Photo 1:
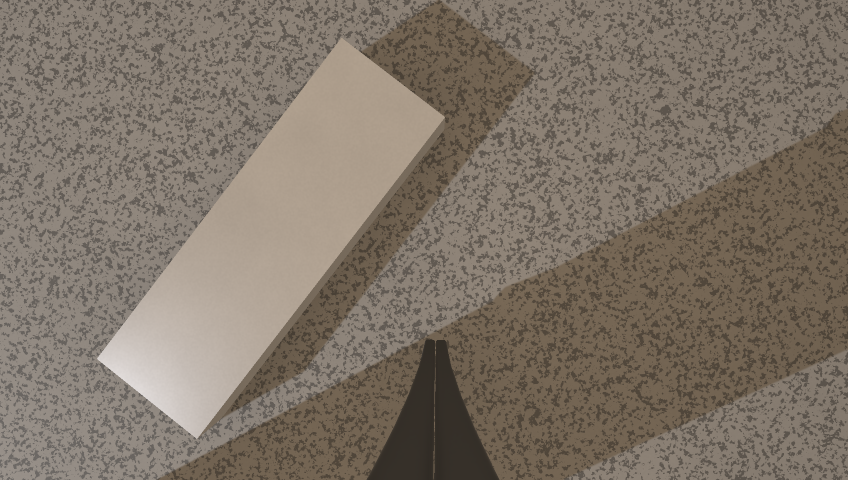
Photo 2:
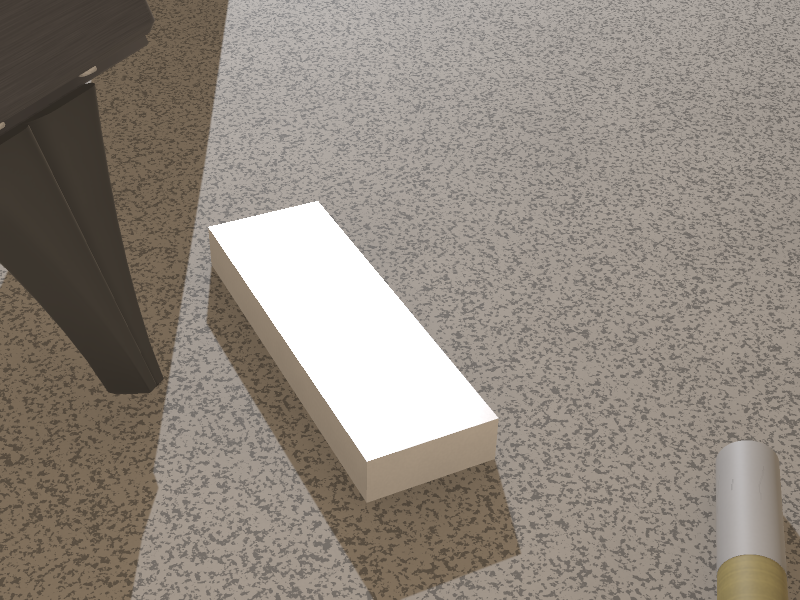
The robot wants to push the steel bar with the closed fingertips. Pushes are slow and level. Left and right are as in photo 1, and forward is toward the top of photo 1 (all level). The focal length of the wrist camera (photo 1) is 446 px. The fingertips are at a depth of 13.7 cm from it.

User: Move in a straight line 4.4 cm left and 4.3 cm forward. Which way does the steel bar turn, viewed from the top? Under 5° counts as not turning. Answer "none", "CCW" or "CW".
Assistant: CCW

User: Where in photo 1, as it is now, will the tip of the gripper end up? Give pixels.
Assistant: (294, 221)
